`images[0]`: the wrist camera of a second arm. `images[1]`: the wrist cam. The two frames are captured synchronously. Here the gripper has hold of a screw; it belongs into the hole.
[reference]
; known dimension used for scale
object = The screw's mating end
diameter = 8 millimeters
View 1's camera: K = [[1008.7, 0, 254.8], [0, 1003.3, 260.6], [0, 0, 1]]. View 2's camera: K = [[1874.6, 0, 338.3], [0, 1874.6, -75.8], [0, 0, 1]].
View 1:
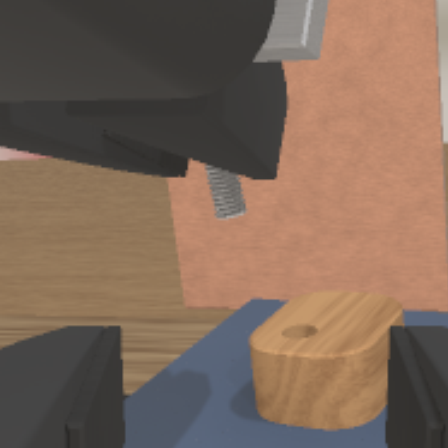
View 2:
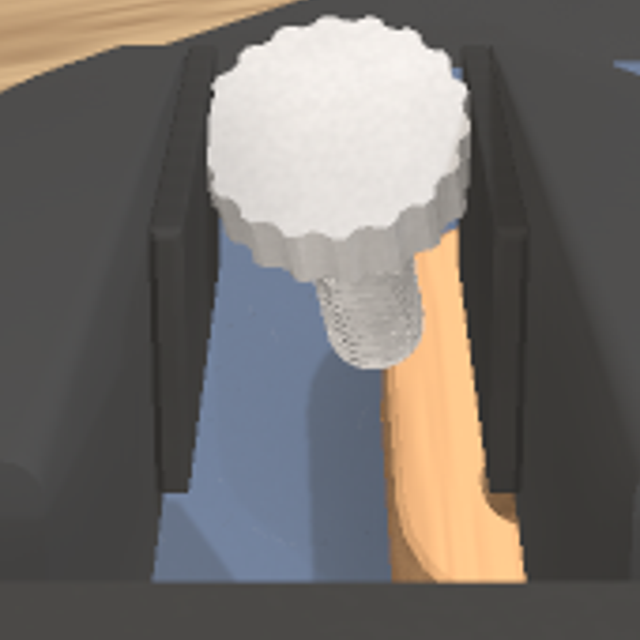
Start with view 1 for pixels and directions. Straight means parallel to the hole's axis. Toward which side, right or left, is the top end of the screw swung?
left

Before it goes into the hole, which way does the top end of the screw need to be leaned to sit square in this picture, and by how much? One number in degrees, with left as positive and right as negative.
-6°

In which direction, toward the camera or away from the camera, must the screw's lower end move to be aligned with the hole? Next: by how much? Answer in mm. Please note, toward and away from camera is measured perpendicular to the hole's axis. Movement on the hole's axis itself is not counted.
Toward, 6 mm

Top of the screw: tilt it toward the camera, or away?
Toward

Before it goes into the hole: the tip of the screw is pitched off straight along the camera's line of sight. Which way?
Toward the lens

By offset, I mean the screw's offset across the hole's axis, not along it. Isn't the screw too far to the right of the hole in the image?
No

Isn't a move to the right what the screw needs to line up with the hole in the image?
Yes

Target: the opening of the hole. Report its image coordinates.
(299, 331)

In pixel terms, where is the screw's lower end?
(231, 214)

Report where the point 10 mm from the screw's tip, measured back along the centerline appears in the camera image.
(222, 174)

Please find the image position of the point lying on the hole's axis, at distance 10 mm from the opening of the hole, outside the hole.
(295, 293)

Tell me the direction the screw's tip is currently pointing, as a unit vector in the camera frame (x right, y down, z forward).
[0.22, 0.94, 0.26]

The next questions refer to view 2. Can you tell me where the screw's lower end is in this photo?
(376, 327)

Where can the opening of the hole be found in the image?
(527, 481)

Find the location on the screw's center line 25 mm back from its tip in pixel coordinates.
(338, 145)

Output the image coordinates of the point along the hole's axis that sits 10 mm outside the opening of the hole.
(536, 429)

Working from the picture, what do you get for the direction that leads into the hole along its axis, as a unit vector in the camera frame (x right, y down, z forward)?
[0.00, 0.68, 0.73]

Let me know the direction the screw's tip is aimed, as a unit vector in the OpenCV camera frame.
[0.12, 0.67, 0.73]

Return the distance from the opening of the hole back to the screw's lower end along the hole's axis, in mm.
30 mm

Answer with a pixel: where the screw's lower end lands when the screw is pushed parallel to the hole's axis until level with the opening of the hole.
(371, 498)

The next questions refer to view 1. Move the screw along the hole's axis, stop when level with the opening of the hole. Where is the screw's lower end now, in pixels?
(245, 328)

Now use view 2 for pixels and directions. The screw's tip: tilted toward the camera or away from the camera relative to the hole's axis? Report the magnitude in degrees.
Away, 1°
